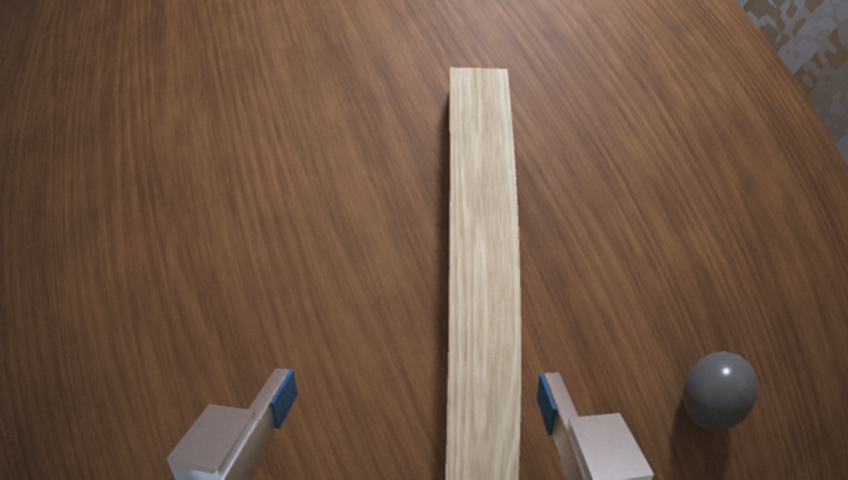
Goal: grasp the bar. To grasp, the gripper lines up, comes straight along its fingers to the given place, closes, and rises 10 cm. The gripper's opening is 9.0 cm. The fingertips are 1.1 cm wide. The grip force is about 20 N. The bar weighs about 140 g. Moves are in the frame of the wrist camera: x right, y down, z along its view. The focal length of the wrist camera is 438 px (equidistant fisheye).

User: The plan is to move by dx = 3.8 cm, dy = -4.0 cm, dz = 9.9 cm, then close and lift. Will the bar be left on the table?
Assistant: No

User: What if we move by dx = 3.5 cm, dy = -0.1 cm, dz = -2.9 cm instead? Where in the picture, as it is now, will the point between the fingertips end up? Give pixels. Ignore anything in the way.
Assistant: (527, 414)

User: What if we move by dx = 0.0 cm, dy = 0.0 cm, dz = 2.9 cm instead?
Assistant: (416, 365)

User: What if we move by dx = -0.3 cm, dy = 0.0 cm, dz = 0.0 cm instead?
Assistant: (406, 387)

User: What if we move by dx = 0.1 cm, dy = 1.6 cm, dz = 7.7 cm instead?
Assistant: (419, 368)

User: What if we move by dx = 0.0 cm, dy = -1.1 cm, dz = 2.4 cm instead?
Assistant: (415, 344)

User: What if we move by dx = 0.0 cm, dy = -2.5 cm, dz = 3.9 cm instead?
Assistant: (416, 304)

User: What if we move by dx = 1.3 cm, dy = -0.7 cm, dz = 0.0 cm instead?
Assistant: (450, 368)
